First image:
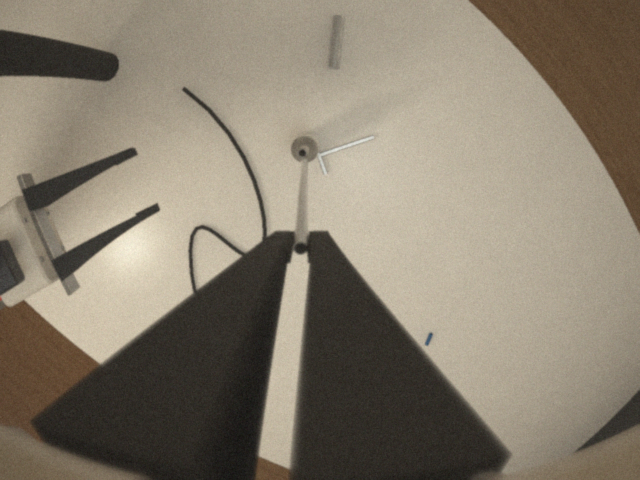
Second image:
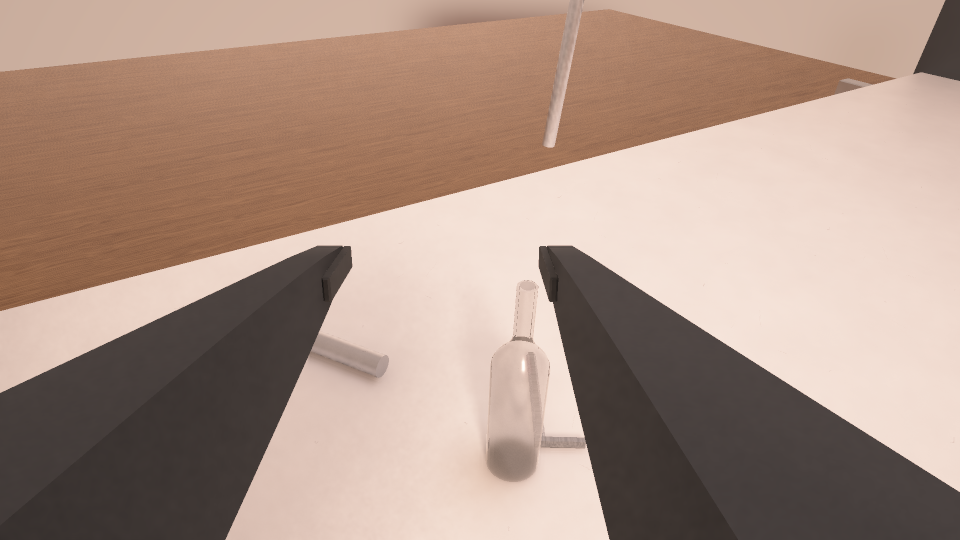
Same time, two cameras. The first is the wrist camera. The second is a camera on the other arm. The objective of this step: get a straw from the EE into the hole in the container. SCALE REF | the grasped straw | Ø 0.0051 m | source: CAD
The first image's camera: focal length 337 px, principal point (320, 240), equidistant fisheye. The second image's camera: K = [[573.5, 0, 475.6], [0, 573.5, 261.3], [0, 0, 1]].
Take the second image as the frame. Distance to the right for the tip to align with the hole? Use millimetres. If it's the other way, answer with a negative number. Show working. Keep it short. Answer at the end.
Tip at (548, 145), hole at (527, 285)
Gap along the axis ≈ 67.1 mm
Pushed straight in, it lands at (534, 280)
Its miss has a component of 6.6 px to the right
Scale that way ≈ 2.16 px/mm
Offset = 6.6 / 2.16 = 3.1 mm
So: -3.1
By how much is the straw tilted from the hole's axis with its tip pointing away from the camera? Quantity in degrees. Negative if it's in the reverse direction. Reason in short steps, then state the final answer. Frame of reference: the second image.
If it were straight, the straw would be seen about 68° from end-on
It's seen about 69° from end-on
Its back end leans 69 - 68 = 1° further from the camera, so its tip points nearer to the camera
So: -1
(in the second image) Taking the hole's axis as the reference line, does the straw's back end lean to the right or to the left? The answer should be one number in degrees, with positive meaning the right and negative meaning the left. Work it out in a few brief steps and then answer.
Tip at (548, 145)
30 mm back along its center line: (563, 69)
If it were straight, that would be at (555, 69)
The difference has a component of 7.4 px to the right
At about 2.69 px/mm, that's 7.4 / 2.69 = 2.8 mm
Its back end leans asin(2.8 / 30) = 5° that way, so its tip points to the left
So: 5
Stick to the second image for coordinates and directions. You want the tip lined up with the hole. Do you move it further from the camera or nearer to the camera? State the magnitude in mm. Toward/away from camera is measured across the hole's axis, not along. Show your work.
Tip at (548, 145), hole at (527, 285)
Gap along the axis ≈ 67.1 mm
Pushed straight in, it lands at (534, 280)
Its miss has a component of 5.6 px further from the camera
Scale that way ≈ 1.24 px/mm
Offset = 5.6 / 1.24 = 4.5 mm
So: 4.5 mm nearer
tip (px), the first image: (304, 162)
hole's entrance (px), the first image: (302, 152)
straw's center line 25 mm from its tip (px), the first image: (304, 169)
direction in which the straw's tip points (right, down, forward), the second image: [-0.12, 0.83, 0.54]
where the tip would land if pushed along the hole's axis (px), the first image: (307, 155)
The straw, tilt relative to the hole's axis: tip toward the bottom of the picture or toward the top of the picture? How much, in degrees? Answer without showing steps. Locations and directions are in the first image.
5° up
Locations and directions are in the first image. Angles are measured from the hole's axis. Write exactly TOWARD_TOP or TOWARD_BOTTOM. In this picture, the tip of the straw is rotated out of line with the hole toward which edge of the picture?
TOWARD_TOP
